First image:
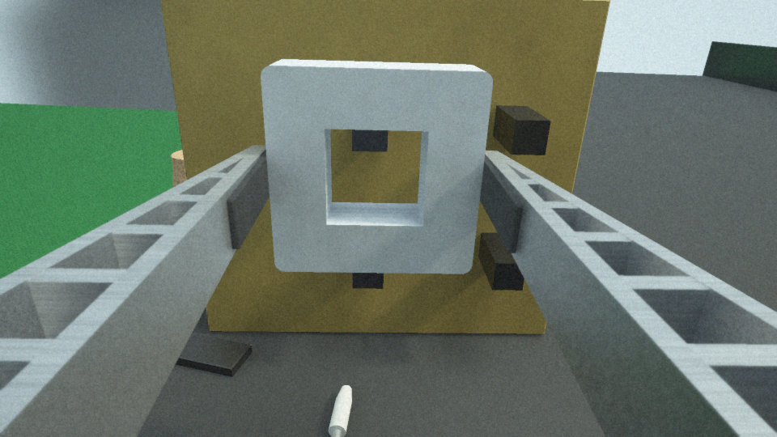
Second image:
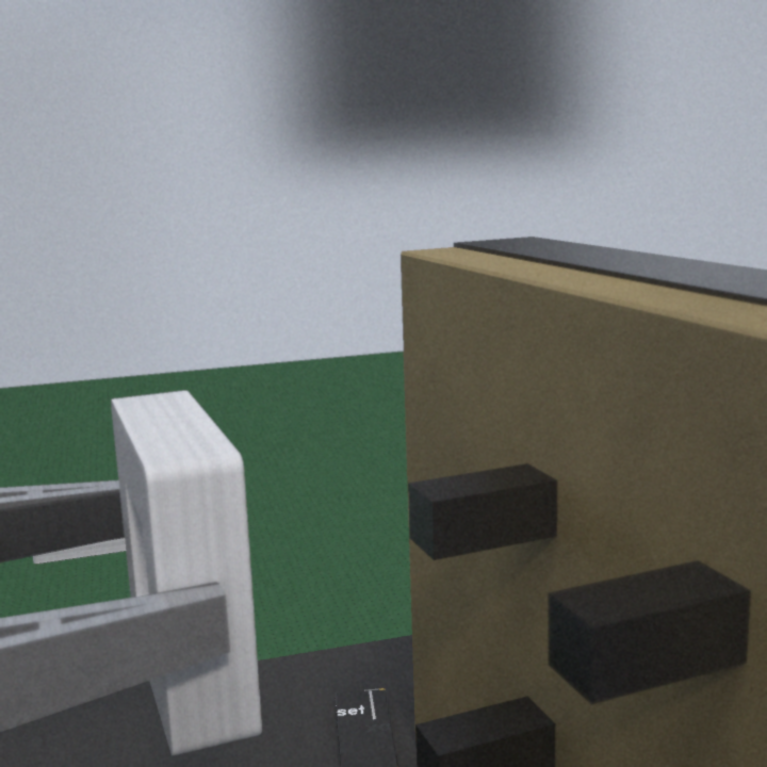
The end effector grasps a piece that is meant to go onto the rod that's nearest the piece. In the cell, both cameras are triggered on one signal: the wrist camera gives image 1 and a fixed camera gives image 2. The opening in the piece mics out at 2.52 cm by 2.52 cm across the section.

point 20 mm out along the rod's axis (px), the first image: (369, 148)
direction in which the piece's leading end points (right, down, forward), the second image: [0.93, -0.12, 0.34]
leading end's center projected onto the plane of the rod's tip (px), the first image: (375, 126)
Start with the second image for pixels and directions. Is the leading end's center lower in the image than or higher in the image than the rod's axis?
higher
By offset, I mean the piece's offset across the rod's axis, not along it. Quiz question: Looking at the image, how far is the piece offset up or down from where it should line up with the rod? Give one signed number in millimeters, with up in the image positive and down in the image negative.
+2 mm
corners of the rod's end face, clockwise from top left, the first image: (352, 115), (388, 116), (387, 151), (352, 151)
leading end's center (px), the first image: (375, 161)
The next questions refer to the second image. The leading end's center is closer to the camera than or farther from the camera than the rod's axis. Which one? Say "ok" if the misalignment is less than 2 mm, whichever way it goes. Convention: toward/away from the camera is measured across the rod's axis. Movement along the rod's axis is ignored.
closer
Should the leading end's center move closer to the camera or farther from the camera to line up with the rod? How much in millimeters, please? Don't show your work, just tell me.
farther, 3 mm
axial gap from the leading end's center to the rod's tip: 44 mm
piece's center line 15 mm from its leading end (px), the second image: (144, 561)
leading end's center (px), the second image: (220, 547)
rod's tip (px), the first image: (370, 134)
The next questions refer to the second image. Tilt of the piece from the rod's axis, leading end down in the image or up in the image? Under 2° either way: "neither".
neither
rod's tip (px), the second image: (420, 521)
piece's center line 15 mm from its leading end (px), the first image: (375, 178)
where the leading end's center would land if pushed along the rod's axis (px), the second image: (423, 512)
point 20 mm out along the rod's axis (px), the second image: (333, 536)
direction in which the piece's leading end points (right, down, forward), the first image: [-0.03, -0.40, 0.92]
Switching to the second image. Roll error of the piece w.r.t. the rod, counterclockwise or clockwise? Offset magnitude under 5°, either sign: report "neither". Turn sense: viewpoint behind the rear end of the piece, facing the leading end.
neither
